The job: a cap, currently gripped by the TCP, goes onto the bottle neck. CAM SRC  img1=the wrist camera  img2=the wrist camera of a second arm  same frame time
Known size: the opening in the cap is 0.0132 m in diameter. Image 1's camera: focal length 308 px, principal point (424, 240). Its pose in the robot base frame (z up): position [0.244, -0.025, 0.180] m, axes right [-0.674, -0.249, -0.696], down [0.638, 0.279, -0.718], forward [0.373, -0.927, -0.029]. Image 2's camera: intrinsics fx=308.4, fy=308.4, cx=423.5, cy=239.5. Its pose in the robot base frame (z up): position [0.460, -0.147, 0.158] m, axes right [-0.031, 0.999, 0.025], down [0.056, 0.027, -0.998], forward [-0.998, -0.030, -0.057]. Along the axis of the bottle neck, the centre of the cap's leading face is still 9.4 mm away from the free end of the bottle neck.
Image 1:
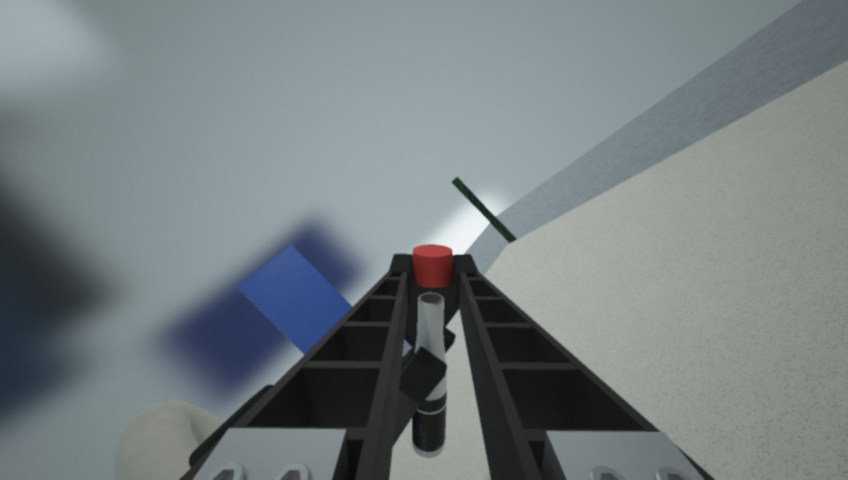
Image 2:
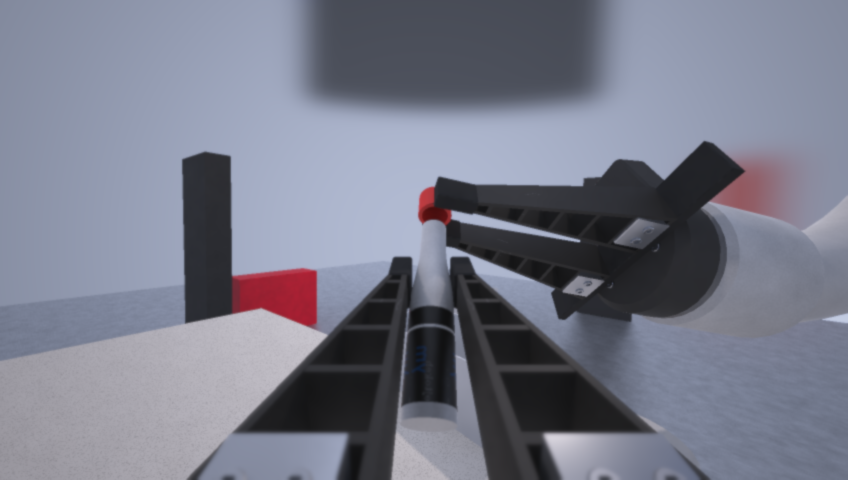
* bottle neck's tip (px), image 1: (430, 298)
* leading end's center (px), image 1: (432, 279)
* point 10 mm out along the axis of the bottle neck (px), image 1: (431, 277)
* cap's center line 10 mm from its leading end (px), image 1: (432, 257)
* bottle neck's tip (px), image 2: (433, 228)
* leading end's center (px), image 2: (434, 216)
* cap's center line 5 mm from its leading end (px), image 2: (434, 209)
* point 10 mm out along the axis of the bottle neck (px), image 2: (434, 214)
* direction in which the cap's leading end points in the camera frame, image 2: [-0.04, 0.73, -0.68]
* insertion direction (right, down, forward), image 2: [-0.04, 0.73, -0.68]
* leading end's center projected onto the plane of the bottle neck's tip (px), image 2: (434, 229)
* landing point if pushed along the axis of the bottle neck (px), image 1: (432, 298)
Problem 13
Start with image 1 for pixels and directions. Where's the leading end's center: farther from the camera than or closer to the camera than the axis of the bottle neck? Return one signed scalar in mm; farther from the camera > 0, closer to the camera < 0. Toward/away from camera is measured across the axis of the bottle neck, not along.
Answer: -1
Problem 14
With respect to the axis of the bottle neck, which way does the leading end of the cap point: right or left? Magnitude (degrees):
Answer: 0°
